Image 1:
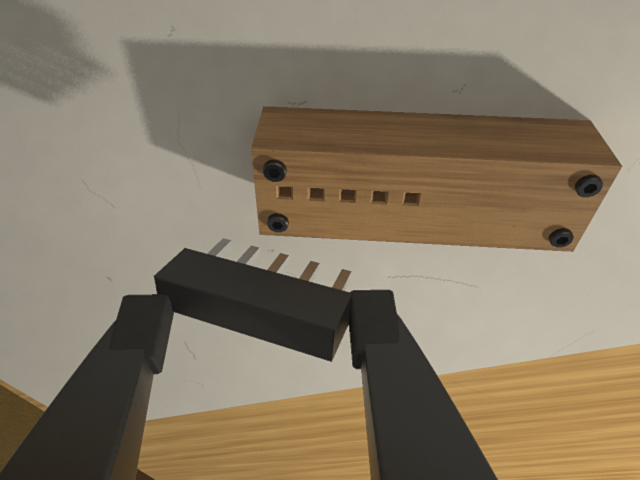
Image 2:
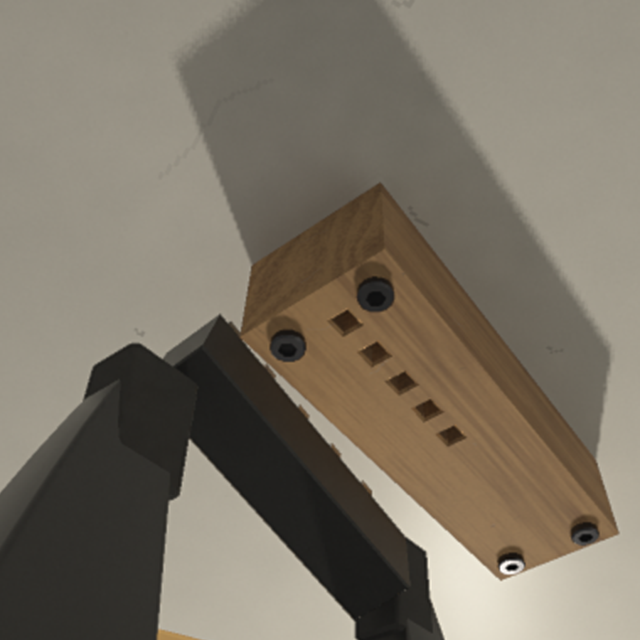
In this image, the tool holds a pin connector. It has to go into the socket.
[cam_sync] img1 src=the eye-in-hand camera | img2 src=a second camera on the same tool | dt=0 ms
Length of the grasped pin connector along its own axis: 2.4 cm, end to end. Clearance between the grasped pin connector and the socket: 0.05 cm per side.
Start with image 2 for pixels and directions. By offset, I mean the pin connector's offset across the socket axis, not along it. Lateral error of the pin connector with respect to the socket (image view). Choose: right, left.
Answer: Left
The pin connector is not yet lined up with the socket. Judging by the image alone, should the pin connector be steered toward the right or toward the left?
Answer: Toward the right
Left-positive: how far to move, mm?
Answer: -16.5 mm
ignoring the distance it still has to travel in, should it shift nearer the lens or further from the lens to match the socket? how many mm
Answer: further from the lens, 6.3 mm
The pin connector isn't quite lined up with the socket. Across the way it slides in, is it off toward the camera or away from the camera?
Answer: toward
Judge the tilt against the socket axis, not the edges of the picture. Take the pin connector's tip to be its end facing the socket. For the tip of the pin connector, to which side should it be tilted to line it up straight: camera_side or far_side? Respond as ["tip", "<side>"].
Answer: ["tip", "camera_side"]
